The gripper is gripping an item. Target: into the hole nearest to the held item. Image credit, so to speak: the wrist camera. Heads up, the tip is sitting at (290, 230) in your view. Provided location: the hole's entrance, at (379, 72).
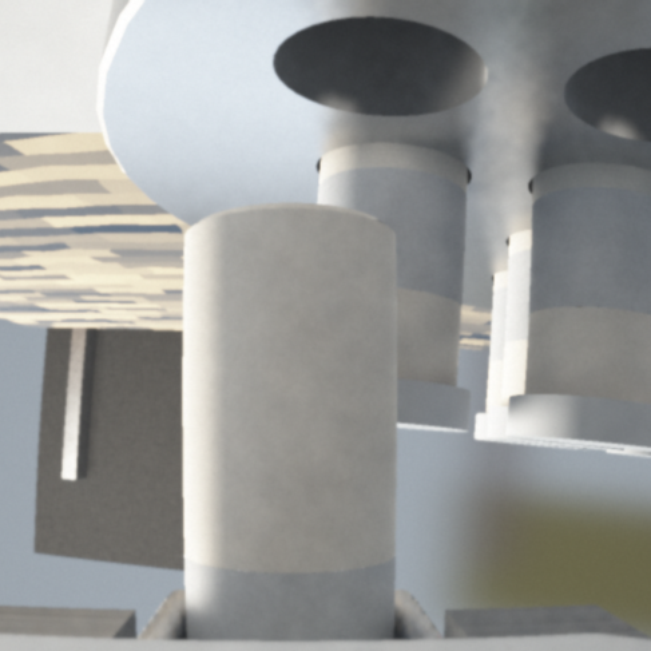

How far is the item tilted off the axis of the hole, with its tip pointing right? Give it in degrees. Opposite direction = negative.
-4
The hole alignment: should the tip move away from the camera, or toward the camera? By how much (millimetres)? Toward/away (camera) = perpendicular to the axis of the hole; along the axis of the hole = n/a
Toward, 1.7 mm
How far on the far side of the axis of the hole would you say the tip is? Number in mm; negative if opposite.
+1.7
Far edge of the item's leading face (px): (293, 252)
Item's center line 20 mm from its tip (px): (290, 393)
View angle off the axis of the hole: 61°
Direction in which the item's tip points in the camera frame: [0.00, -0.99, -0.10]
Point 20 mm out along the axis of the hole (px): (371, 216)
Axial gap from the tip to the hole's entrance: 22.1 mm
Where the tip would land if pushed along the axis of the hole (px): (303, 72)
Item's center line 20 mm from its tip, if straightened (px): (277, 393)
